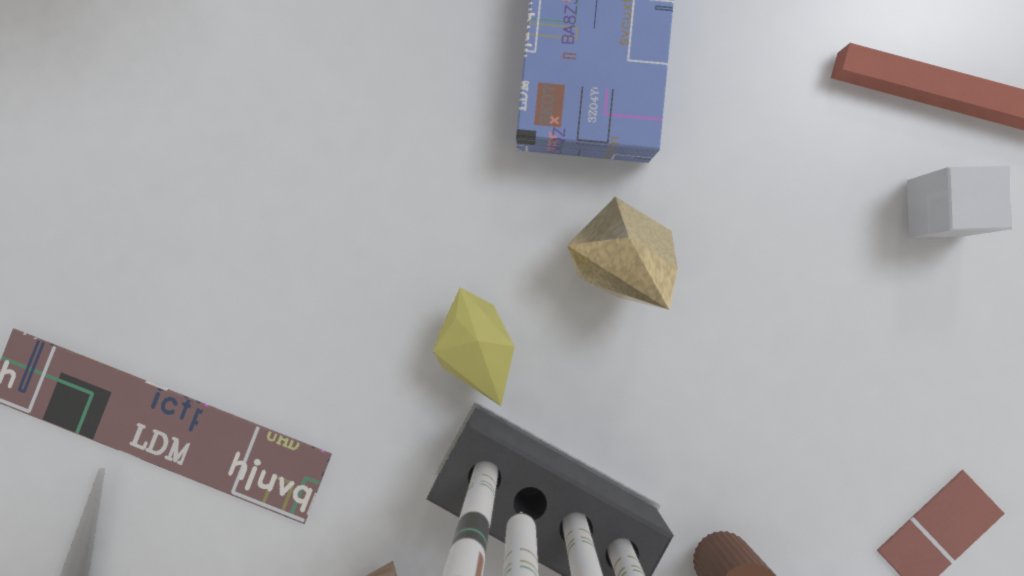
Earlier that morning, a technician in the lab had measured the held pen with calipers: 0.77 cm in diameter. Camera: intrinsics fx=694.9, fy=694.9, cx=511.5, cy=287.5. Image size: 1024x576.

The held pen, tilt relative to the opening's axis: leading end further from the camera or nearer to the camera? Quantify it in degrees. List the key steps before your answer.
If it were straight, the held pen would be seen about 17° from end-on
It's seen about 17° from end-on
Its rear end leans 17 - 17 = 0°
Answer: 0°

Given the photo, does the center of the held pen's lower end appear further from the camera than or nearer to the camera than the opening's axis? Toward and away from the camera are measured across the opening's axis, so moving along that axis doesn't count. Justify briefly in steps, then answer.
Leading end at (521, 513), opening at (530, 503)
Gap along the axis ≈ 16.8 mm
Pushed straight in, it lands at (521, 496)
Its miss has a component of 7.0 px nearer to the camera
Scale that way ≈ 3.29 px/mm
Offset = 7.0 / 3.29 = 2.1 mm
Answer: Nearer

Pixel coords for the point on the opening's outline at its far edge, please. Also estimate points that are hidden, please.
(530, 520)

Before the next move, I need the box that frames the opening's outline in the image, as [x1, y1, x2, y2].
[513, 486, 546, 520]

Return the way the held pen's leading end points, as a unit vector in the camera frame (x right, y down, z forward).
[0.02, 0.02, 1.00]

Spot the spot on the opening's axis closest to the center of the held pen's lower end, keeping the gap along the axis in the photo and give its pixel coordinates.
(530, 520)

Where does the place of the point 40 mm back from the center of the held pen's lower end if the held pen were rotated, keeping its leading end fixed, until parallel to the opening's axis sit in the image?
(520, 567)

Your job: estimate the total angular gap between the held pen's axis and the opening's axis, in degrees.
0°
